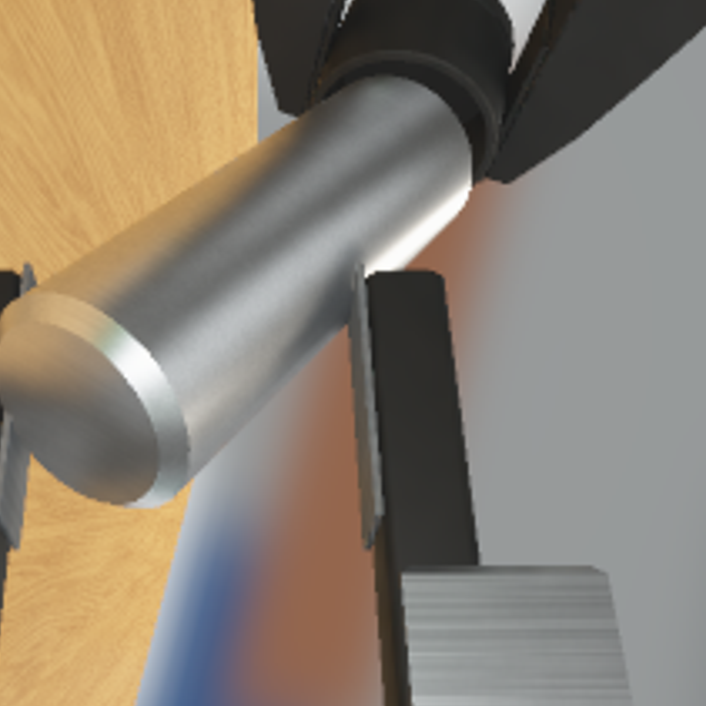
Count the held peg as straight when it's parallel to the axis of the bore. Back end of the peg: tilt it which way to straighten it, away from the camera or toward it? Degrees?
Away from the camera, 11°
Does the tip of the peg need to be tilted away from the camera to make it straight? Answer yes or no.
no
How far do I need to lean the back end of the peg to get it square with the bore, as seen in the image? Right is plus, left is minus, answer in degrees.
19°
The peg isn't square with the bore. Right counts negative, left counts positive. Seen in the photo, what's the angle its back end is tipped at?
19°
